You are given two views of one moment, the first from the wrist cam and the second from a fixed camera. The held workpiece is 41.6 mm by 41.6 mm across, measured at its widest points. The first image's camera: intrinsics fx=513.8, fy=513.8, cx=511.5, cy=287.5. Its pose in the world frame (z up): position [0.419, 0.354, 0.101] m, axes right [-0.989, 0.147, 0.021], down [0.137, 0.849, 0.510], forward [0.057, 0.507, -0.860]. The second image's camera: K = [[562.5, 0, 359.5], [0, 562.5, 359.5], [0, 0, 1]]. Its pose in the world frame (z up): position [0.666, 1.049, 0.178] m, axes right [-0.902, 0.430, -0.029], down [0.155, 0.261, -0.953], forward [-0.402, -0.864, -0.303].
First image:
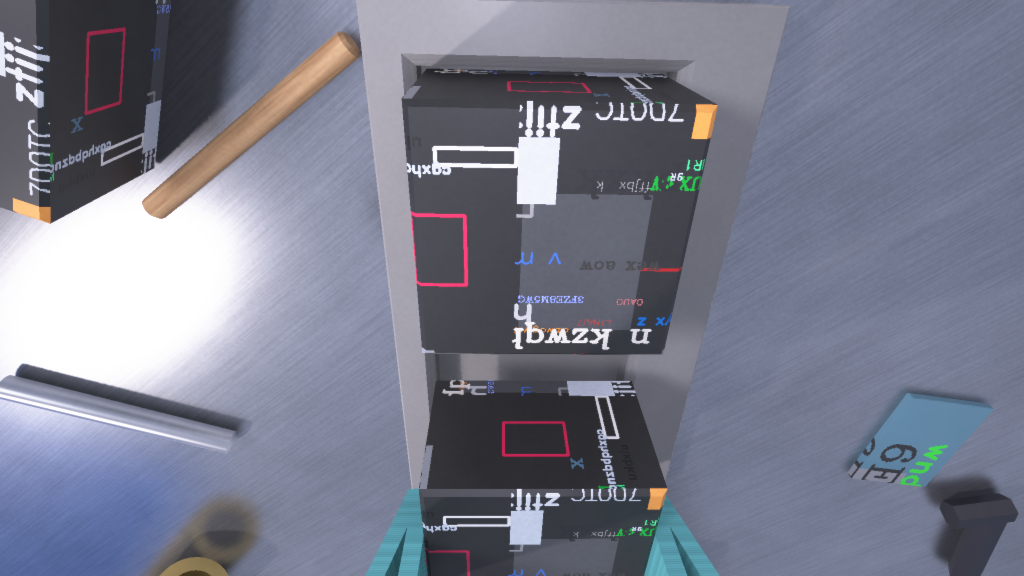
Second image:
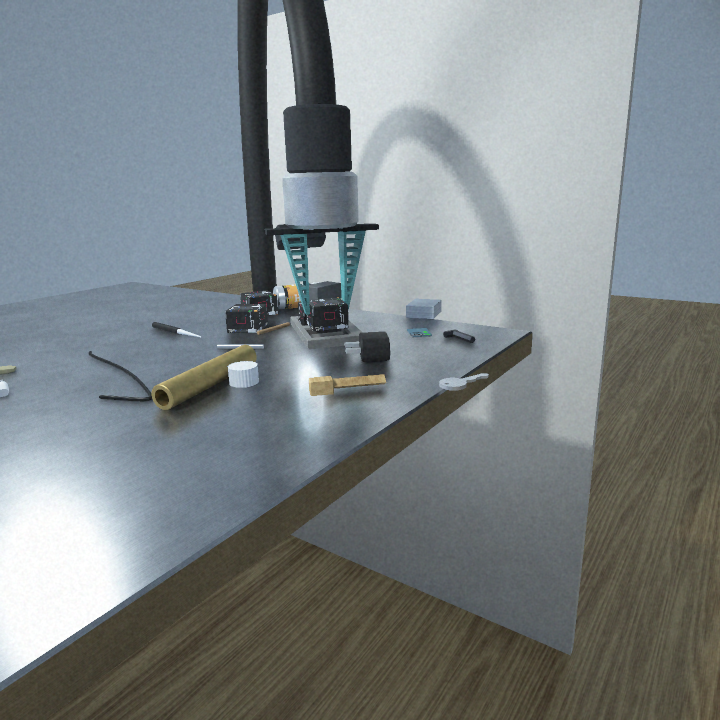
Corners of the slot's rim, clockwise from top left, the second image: (306, 328), (341, 325), (350, 333), (313, 337)
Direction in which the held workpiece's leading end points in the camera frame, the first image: [-0.02, -0.51, 0.86]
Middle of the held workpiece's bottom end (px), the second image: (327, 326)
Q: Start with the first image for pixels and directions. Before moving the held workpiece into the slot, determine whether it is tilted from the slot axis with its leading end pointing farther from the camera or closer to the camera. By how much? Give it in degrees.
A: 0 degrees
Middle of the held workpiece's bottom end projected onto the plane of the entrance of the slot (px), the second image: (327, 330)
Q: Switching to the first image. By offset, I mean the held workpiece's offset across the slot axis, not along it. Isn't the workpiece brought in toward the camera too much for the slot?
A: Yes
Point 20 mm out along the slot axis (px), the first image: (533, 501)
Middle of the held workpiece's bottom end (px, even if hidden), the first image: (530, 446)
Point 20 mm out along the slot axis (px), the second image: (326, 314)
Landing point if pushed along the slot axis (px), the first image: (528, 427)
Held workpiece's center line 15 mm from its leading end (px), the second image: (326, 313)
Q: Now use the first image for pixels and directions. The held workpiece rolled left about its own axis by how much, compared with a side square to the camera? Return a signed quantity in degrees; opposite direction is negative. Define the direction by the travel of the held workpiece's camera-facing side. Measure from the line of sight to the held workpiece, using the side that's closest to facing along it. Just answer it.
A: -5
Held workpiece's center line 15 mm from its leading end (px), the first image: (533, 502)
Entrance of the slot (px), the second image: (327, 331)
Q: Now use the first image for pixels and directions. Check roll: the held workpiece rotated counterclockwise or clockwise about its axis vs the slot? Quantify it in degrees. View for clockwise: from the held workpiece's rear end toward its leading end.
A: 0 degrees
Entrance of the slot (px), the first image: (528, 430)
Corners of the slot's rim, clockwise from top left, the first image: (434, 359), (629, 360), (606, 489), (442, 489)
